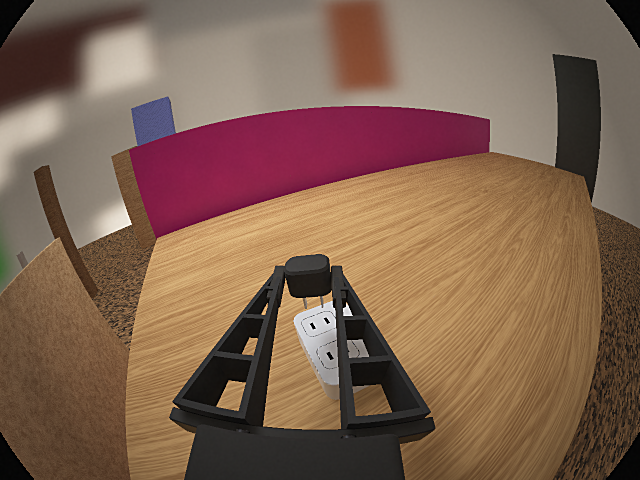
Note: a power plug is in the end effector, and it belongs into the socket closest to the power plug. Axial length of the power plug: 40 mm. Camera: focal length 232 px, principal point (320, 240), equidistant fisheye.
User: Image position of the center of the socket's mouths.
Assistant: (319, 323)

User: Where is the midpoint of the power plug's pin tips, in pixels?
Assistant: (314, 305)

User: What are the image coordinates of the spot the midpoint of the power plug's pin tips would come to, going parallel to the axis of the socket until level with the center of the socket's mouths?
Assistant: (318, 325)

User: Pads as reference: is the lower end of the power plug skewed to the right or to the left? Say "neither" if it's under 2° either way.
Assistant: right

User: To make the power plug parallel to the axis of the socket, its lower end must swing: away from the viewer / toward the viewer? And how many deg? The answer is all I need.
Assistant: 0°

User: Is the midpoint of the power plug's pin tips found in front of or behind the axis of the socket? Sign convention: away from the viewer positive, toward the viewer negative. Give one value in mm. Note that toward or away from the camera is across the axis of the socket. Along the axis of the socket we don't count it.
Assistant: -1.6

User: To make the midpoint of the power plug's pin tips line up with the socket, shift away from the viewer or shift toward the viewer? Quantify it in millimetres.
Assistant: 1.6 mm away

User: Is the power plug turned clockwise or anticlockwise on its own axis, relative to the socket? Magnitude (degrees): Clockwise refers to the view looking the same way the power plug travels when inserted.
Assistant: 23° clockwise

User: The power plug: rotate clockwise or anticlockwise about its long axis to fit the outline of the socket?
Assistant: anticlockwise

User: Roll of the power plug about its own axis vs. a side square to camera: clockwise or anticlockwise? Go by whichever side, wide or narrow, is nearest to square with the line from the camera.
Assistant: clockwise
